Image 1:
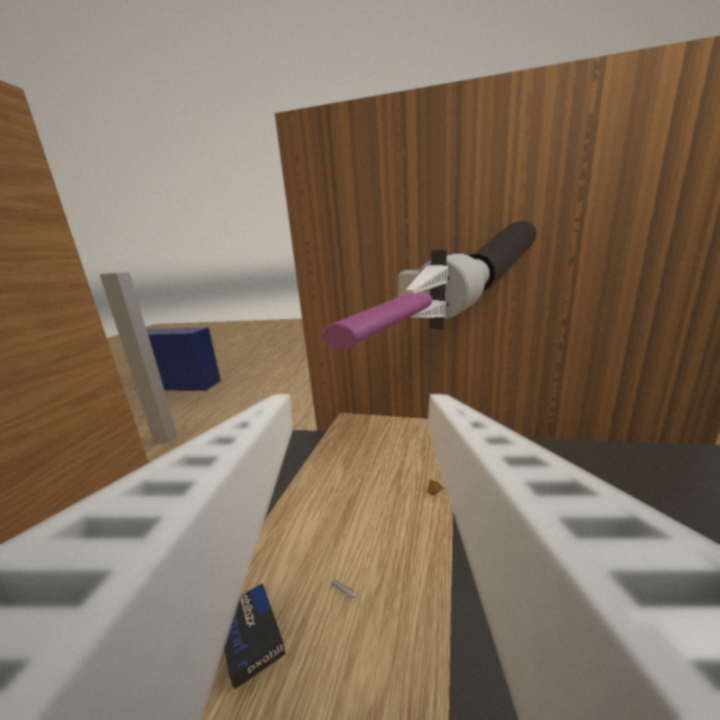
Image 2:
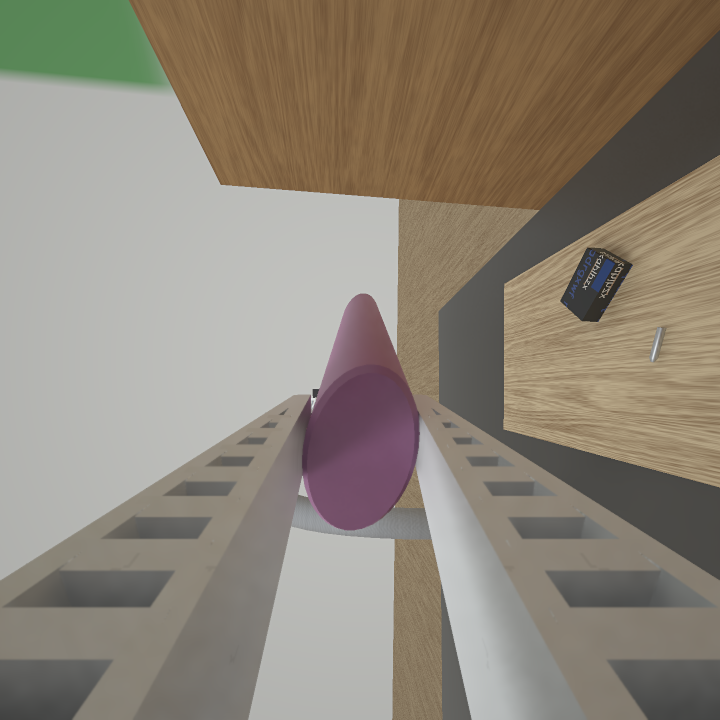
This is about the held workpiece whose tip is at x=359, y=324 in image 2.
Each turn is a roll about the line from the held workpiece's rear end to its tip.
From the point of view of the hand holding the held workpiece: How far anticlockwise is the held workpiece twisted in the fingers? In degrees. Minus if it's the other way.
-10
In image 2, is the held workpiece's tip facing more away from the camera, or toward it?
Away
